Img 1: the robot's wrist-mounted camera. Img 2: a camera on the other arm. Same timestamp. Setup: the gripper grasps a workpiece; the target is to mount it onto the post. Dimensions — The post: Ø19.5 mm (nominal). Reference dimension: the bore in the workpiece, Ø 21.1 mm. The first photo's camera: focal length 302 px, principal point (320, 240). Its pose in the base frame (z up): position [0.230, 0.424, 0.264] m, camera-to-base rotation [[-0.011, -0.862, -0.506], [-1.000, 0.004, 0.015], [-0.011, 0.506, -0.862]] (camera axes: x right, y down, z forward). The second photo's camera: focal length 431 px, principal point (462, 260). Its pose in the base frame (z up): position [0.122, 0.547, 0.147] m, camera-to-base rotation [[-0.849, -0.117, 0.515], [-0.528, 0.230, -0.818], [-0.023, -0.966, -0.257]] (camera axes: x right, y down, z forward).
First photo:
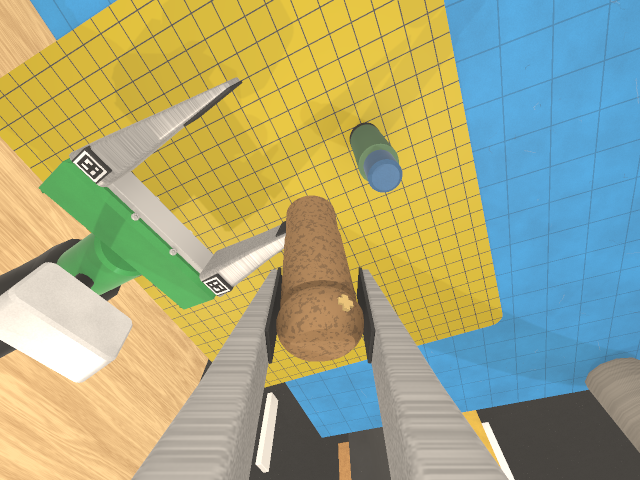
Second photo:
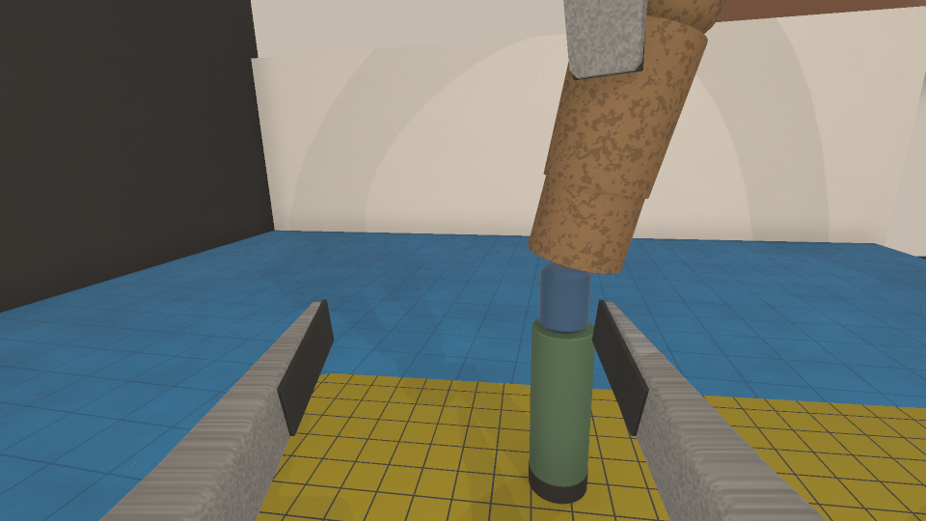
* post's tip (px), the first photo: (385, 177)
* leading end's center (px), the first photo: (310, 215)
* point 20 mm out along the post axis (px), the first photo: (392, 190)
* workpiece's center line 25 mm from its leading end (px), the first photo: (313, 247)
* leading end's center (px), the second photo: (573, 257)
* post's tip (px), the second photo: (565, 267)
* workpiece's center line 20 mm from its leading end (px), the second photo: (593, 187)
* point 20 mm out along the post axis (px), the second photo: (567, 216)
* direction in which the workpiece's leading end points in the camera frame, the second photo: [-0.20, 0.94, 0.29]
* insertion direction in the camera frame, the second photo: [0.02, 0.97, 0.26]
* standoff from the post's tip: 15 mm
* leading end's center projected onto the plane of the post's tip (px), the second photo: (571, 308)
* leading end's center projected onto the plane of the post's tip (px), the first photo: (311, 204)

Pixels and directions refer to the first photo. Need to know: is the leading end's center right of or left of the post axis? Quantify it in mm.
44 mm left

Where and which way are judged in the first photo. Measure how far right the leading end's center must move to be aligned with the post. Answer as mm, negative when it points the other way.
44

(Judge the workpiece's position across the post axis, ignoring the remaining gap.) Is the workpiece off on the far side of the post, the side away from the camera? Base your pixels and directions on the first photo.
Yes

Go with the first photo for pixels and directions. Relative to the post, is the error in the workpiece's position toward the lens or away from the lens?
Away from the lens

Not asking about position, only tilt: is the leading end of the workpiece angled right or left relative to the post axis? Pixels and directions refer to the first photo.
left

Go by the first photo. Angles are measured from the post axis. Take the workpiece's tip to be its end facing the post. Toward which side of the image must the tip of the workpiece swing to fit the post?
Right

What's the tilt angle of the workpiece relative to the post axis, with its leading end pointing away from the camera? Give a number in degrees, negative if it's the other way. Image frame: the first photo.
-13
